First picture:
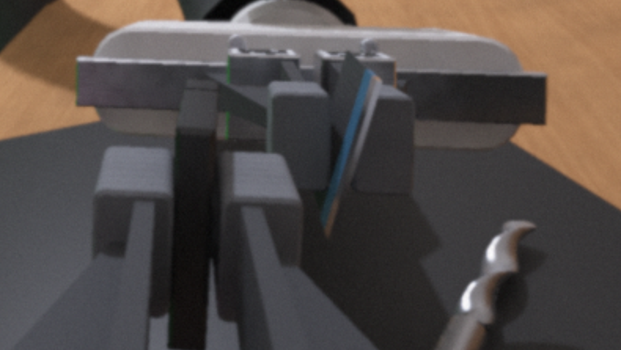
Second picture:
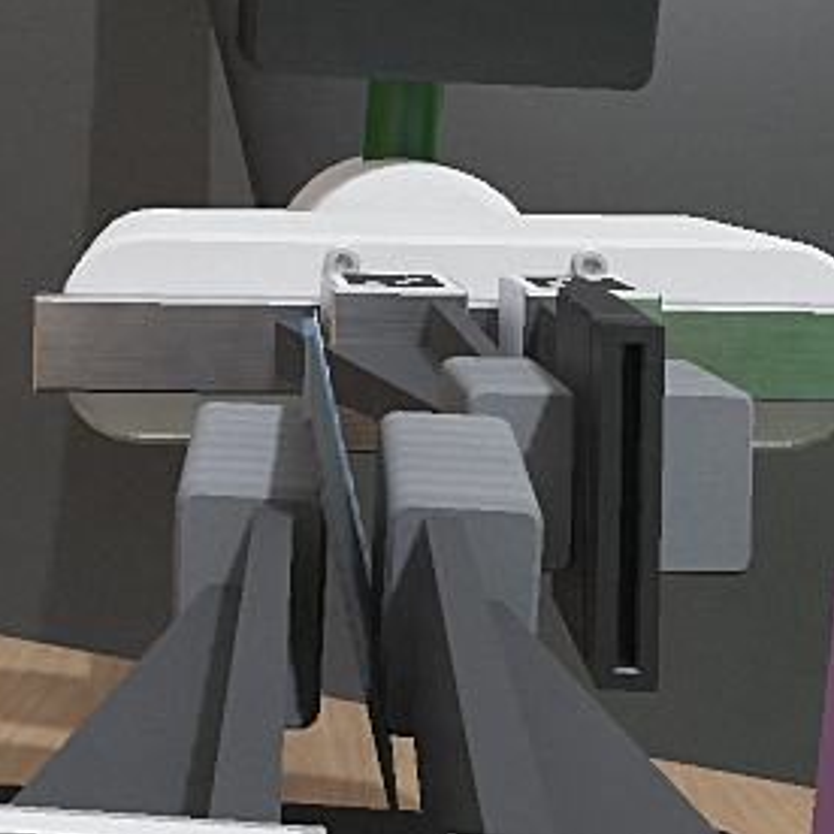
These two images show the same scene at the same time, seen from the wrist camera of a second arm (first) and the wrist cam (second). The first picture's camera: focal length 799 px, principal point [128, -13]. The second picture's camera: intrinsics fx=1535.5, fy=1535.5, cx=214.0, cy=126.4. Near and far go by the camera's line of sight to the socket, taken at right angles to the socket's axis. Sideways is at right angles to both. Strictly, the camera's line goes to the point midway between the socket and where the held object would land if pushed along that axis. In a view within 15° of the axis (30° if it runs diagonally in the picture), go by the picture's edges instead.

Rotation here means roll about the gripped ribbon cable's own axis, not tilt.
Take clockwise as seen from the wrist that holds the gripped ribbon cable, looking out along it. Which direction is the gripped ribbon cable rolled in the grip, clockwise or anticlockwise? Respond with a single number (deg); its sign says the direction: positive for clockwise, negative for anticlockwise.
-14
